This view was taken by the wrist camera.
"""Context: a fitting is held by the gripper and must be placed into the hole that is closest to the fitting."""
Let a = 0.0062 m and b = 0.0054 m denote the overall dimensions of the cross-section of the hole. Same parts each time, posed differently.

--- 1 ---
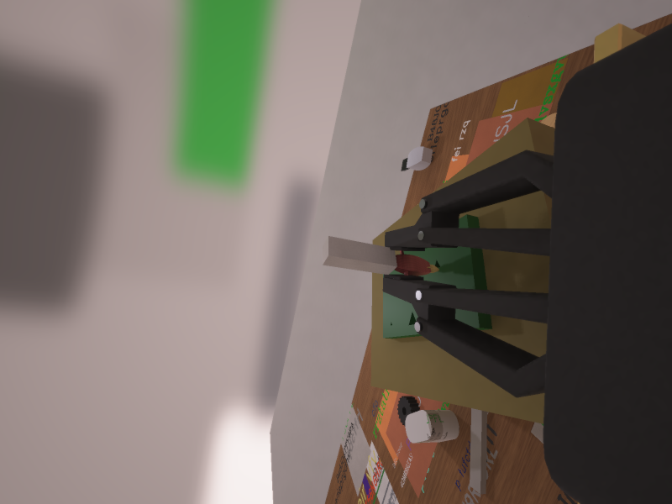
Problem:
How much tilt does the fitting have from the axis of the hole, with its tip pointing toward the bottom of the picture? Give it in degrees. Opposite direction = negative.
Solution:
0
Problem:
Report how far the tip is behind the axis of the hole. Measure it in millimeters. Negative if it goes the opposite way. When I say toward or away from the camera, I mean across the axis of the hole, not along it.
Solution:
-2.3

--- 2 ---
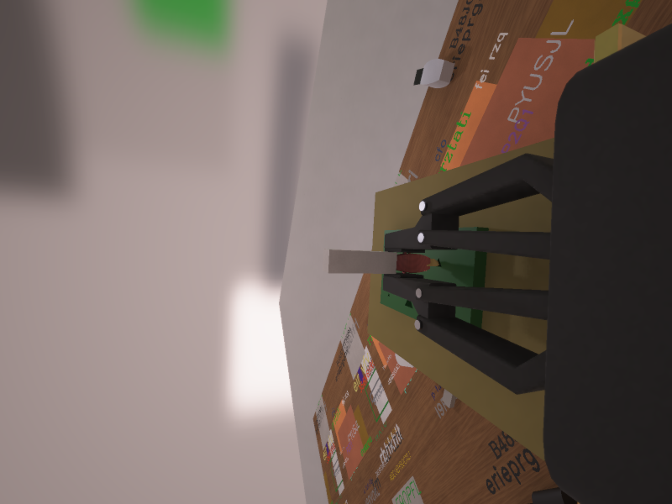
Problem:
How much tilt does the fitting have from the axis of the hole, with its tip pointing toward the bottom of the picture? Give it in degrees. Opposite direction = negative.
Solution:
0
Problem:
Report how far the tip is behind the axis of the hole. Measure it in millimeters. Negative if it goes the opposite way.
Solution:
0.2

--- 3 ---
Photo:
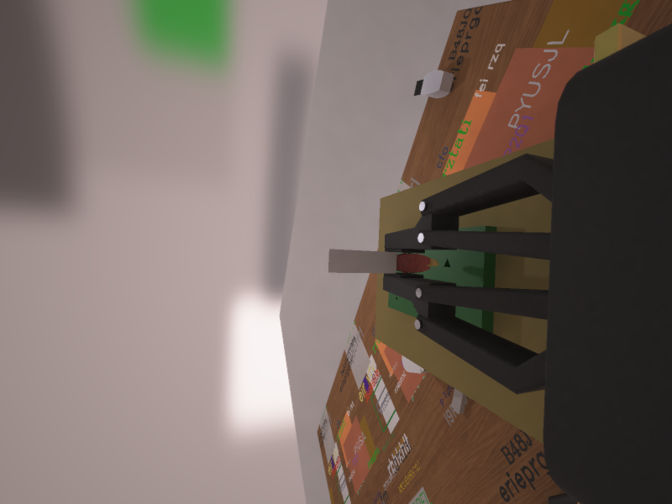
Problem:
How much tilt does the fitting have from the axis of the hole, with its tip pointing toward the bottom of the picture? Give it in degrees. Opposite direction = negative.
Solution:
0
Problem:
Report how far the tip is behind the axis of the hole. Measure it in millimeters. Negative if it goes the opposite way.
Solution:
0.0

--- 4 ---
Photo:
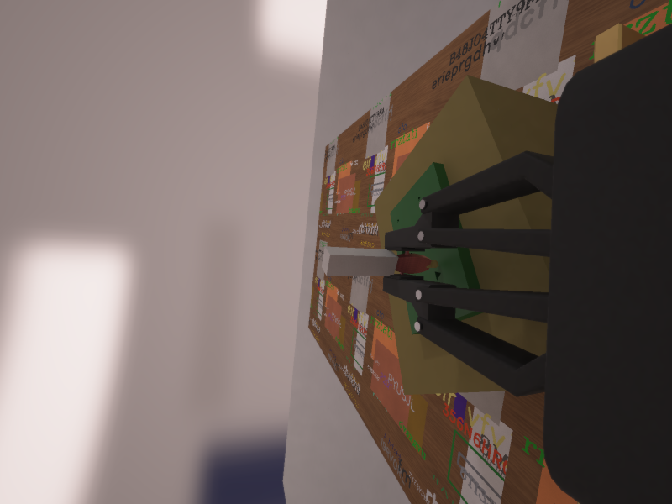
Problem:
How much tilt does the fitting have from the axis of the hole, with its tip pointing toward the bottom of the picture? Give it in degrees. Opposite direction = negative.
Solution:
-2
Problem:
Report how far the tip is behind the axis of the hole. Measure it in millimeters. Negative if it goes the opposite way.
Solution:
-1.1

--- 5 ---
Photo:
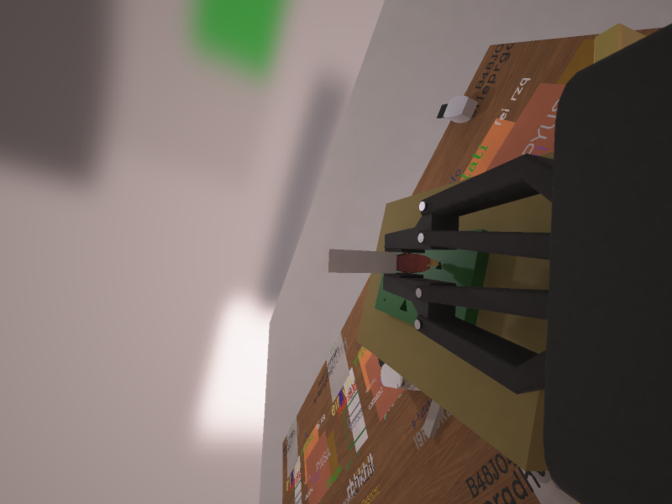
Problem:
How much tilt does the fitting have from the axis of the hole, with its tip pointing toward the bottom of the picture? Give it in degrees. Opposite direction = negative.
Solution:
-11
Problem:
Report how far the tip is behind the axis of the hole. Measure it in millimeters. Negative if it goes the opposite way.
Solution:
-0.2

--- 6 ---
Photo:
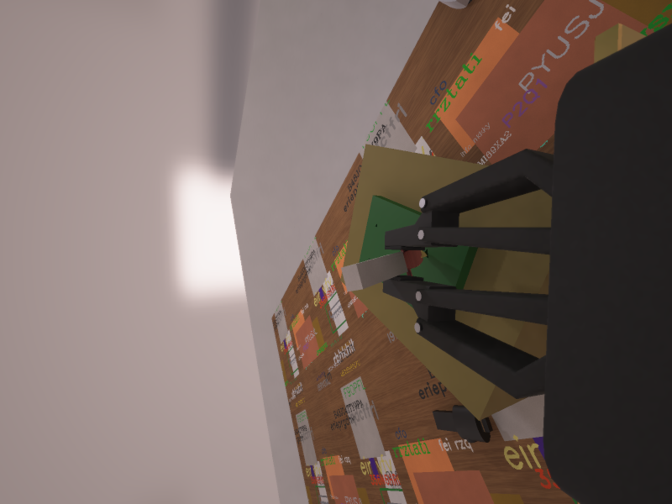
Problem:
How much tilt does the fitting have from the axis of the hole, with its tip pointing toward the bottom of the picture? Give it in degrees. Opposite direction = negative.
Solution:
-8
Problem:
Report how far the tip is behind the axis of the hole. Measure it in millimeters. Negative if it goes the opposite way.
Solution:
0.1

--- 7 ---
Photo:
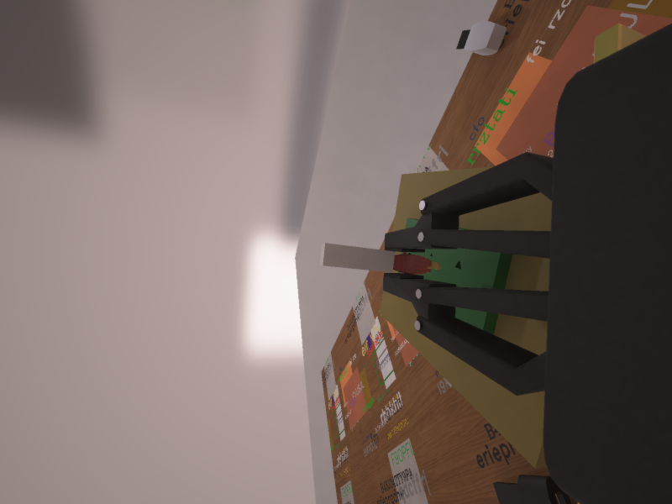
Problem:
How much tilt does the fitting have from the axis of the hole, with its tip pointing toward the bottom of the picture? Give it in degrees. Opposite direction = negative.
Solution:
3
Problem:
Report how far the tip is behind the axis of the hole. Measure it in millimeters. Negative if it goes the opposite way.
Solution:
1.8

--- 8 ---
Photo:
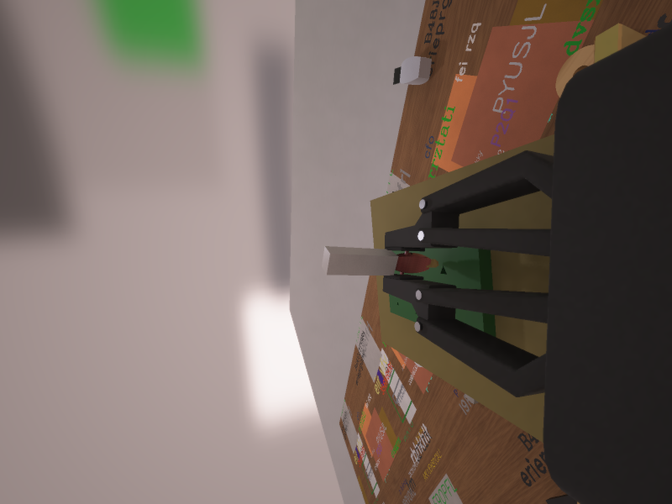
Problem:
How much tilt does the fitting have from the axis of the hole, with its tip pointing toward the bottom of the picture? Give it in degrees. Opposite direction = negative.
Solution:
7
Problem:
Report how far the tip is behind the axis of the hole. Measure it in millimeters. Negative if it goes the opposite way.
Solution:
1.9
